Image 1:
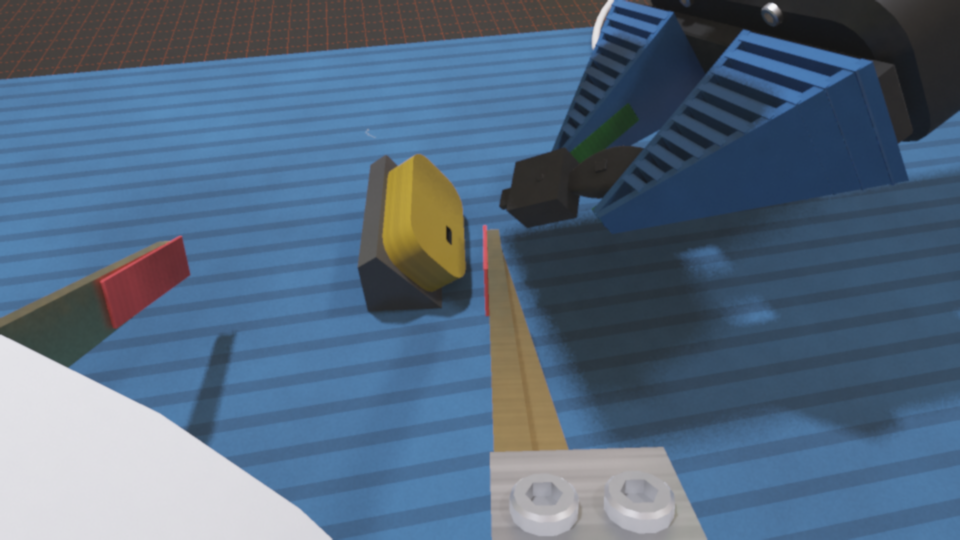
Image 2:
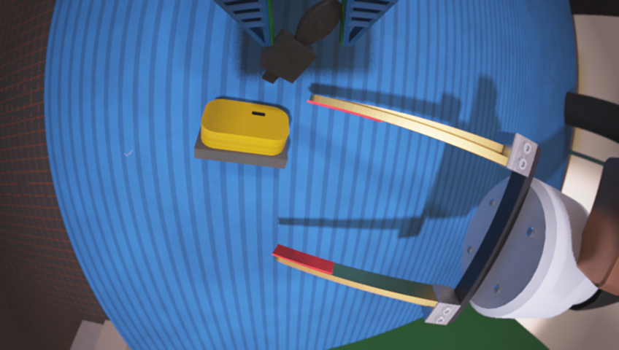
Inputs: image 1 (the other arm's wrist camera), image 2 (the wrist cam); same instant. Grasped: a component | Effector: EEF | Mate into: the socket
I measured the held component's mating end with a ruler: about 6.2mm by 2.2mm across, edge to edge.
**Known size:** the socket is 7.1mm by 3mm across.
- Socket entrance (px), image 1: (449, 235)
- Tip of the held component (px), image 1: (502, 199)
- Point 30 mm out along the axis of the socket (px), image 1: (531, 188)
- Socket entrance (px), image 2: (258, 113)
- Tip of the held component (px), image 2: (267, 80)
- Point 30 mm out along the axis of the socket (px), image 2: (272, 61)
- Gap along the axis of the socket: 21.1 mm
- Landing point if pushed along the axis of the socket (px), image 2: (258, 115)
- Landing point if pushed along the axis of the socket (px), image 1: (445, 232)
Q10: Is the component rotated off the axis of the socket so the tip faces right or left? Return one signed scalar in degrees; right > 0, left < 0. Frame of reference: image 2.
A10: -21
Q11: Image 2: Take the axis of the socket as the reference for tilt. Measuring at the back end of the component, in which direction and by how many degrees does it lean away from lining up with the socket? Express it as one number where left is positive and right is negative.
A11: -21°
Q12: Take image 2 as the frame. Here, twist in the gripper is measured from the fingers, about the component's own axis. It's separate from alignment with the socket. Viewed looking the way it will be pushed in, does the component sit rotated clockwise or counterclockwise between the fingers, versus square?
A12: counterclockwise
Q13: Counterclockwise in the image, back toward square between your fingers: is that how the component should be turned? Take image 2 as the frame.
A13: No
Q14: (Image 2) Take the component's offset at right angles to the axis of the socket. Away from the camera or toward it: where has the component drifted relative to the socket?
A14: Toward it
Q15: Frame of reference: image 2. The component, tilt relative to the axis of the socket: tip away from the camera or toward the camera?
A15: Toward
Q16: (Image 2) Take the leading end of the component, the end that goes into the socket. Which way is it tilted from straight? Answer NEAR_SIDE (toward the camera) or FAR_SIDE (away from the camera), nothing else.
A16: NEAR_SIDE
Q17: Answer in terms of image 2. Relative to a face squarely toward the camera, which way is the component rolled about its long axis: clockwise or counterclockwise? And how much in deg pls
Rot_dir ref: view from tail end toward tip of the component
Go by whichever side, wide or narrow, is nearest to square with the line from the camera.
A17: Unclear from this view: somewhere between 1° clockwise and 31° counterclockwise. I'd look again from closer, or from another side.
